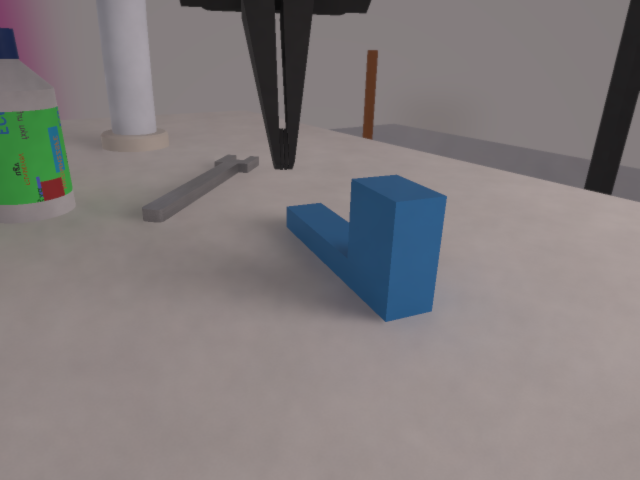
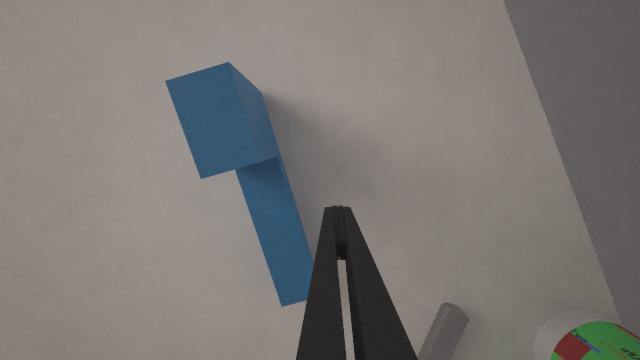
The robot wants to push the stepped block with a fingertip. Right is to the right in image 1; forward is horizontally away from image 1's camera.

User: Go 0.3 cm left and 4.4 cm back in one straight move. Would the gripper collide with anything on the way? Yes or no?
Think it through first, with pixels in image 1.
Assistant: Path of the gripper's tip: [284, 167] to [271, 186]
Height above the table: 6.7 cm to 6.7 cm
Nothing is in the way.
Answer: No
